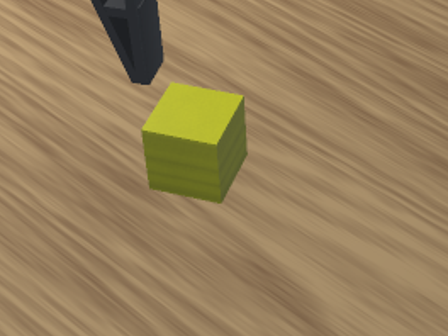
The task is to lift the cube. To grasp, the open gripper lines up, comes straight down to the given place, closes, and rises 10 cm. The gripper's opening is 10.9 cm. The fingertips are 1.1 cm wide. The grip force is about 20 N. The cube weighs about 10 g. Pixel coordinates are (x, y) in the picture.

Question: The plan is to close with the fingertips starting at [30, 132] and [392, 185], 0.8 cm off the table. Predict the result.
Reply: It's held firmly, and lifts cleanly.
